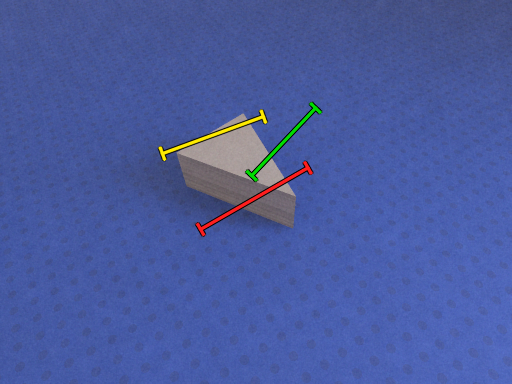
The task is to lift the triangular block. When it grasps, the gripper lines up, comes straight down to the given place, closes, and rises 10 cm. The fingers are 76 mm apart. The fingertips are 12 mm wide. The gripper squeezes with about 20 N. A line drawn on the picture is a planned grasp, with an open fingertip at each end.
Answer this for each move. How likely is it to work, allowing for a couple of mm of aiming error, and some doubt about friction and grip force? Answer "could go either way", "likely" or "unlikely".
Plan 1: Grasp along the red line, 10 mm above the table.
likely
